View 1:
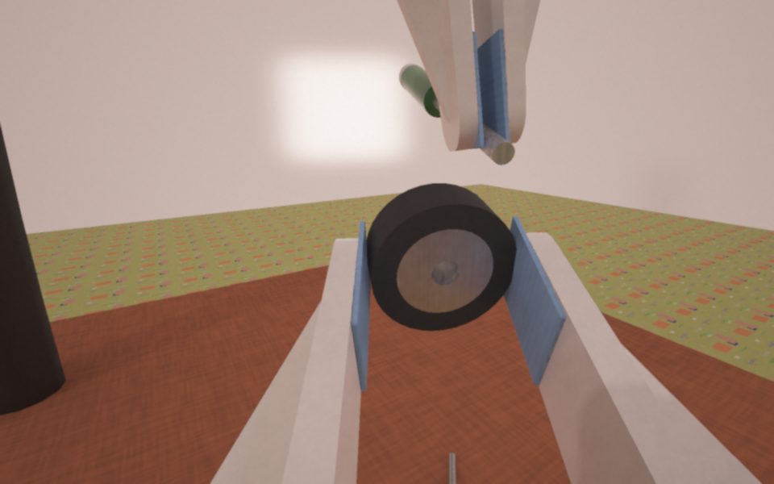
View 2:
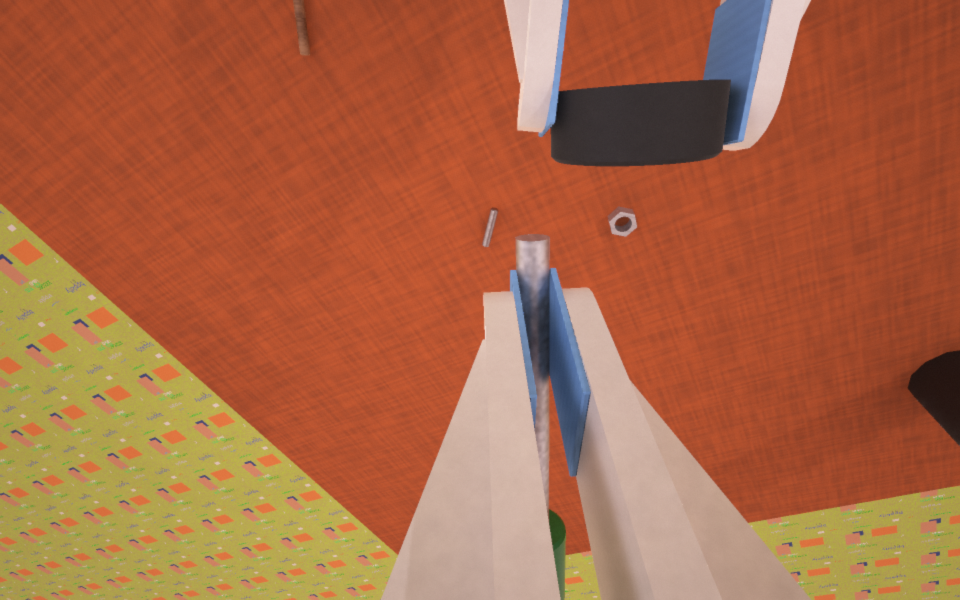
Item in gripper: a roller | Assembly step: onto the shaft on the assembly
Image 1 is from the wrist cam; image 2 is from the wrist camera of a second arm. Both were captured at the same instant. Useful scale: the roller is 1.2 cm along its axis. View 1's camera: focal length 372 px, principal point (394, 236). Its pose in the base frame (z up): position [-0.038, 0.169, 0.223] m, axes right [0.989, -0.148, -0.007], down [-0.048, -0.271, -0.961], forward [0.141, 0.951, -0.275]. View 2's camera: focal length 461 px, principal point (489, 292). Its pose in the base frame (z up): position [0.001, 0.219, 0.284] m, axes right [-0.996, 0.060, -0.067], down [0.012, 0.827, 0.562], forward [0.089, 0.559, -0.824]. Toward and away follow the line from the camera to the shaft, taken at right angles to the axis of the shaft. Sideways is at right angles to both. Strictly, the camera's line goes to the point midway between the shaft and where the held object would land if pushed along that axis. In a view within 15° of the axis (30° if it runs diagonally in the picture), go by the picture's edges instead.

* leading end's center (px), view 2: (632, 156)
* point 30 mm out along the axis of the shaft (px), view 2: (530, 27)

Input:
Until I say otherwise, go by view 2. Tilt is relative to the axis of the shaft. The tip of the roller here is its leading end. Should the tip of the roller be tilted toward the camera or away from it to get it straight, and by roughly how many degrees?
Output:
Toward the camera, 3°

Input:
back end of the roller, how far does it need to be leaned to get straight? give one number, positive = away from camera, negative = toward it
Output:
+3°
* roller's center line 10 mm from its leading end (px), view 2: (635, 98)
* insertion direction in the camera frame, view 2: [0.04, 0.95, 0.32]
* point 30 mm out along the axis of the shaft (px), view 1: (574, 212)
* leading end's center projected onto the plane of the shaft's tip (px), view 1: (420, 220)
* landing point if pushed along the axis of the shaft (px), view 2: (628, 216)
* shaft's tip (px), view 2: (532, 237)

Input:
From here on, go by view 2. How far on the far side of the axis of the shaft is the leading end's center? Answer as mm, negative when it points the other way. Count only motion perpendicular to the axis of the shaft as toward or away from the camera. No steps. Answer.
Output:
+19

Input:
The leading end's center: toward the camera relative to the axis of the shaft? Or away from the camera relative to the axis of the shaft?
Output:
away
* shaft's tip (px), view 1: (503, 153)
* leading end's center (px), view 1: (431, 244)
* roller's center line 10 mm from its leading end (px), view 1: (443, 268)
